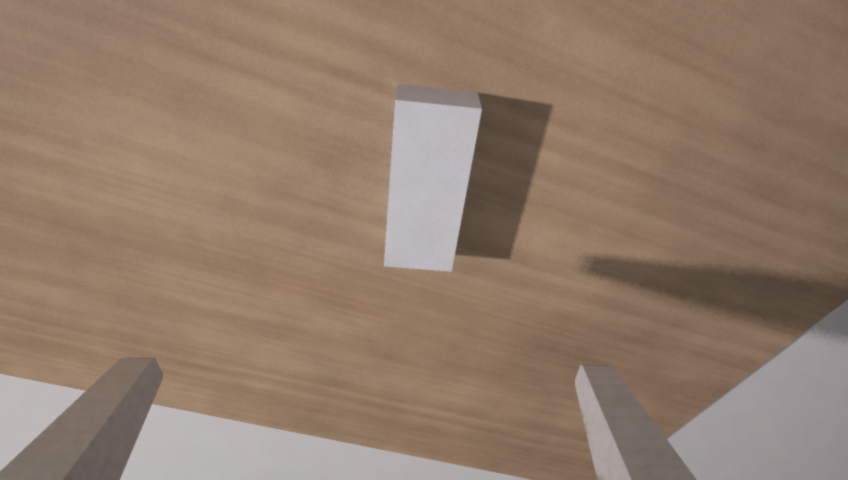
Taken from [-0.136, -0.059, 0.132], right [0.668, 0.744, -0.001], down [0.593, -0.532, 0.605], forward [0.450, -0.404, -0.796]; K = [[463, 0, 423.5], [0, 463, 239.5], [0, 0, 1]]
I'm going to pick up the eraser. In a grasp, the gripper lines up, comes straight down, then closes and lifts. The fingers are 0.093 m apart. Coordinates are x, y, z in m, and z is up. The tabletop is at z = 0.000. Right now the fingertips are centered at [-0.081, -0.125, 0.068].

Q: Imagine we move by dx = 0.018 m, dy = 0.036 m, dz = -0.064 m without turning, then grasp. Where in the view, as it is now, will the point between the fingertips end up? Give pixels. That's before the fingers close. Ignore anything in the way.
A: [509, 181]

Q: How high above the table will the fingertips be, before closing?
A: 0.003 m

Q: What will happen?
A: It's held firmly, and lifts cleanly.
